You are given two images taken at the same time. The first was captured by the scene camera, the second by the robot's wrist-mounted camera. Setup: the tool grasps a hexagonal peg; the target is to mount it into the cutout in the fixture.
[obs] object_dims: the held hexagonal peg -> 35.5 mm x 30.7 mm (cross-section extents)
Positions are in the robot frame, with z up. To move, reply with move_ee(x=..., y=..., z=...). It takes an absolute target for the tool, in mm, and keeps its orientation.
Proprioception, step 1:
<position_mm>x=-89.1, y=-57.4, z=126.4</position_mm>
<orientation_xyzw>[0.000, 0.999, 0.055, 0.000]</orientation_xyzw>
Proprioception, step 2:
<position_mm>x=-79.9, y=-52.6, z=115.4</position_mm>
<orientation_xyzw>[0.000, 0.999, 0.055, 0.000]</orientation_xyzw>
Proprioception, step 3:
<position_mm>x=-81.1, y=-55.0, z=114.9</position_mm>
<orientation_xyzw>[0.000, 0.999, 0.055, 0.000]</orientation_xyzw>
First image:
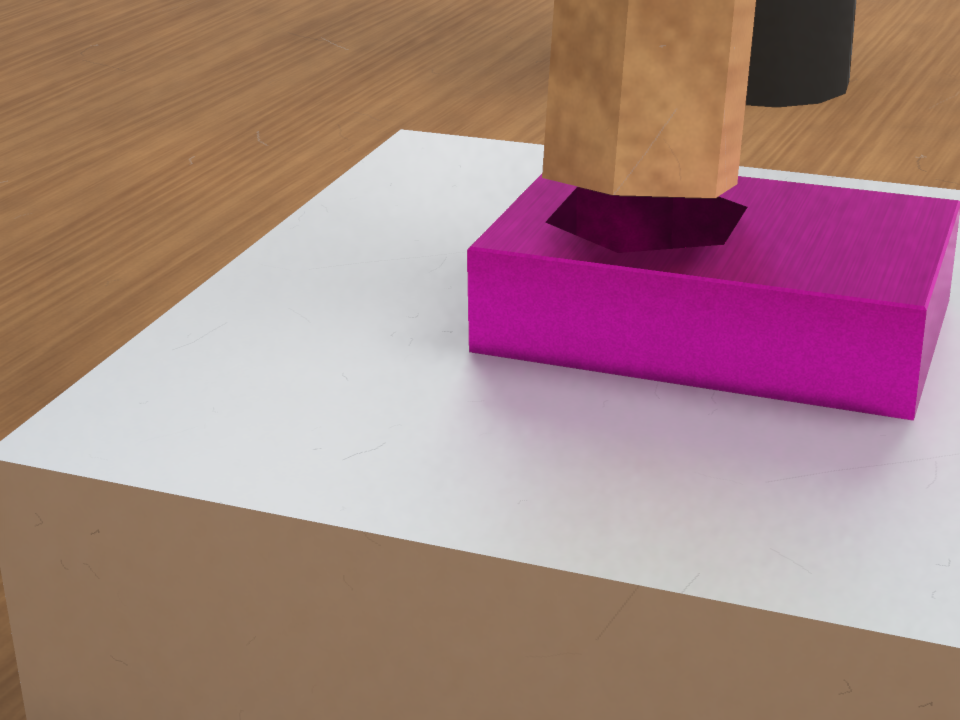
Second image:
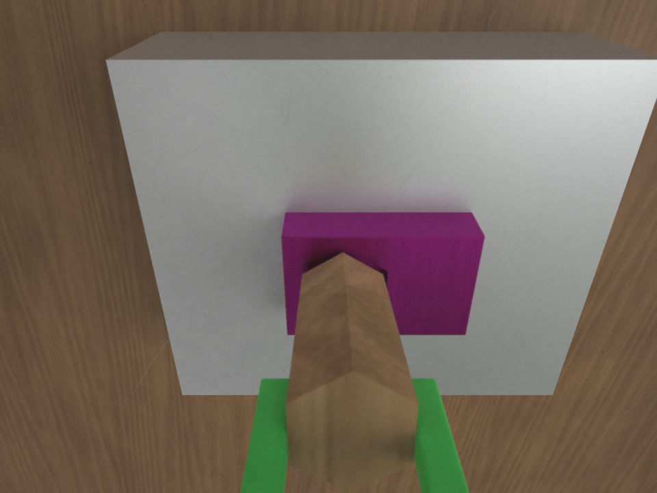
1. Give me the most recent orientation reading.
[0.000, 0.999, 0.055, 0.000]
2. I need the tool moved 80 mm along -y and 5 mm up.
move_ee(x=-81.1, y=-135.0, z=119.9)
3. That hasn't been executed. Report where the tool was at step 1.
x=-89.1, y=-57.4, z=126.4
